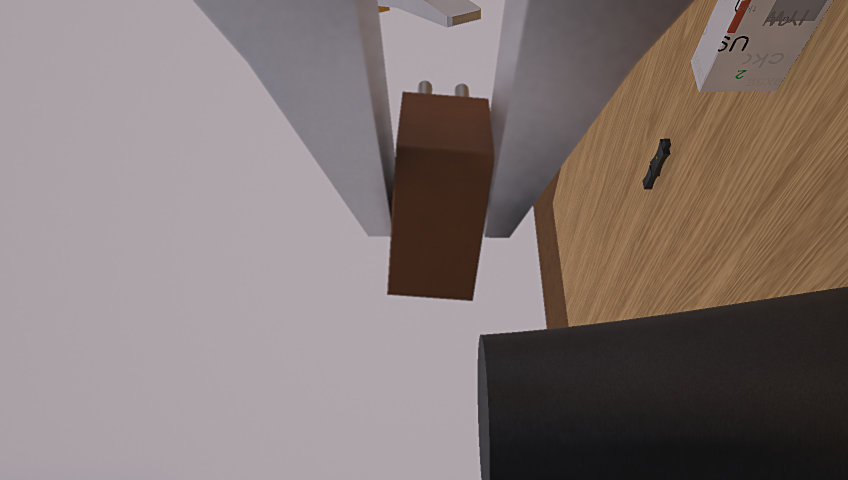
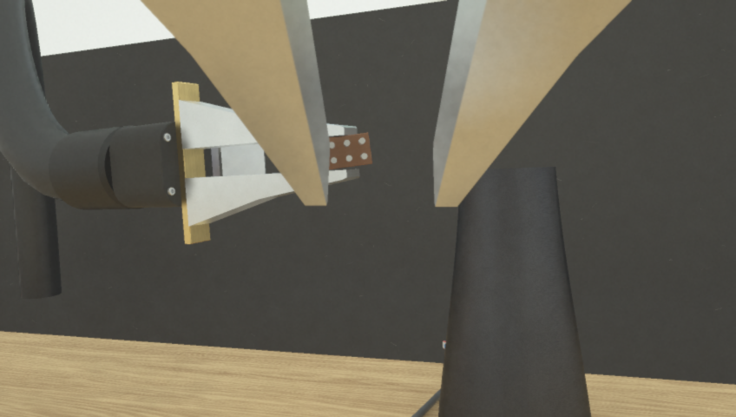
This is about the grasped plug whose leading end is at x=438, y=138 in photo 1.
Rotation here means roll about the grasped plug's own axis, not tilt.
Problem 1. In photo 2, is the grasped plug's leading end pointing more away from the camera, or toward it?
toward
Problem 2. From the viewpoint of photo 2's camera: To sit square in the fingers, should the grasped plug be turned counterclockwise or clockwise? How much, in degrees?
clockwise, 5°
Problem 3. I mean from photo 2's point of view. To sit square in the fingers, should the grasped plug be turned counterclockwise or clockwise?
clockwise
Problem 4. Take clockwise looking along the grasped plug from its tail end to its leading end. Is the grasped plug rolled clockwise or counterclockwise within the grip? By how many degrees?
clockwise, 5°
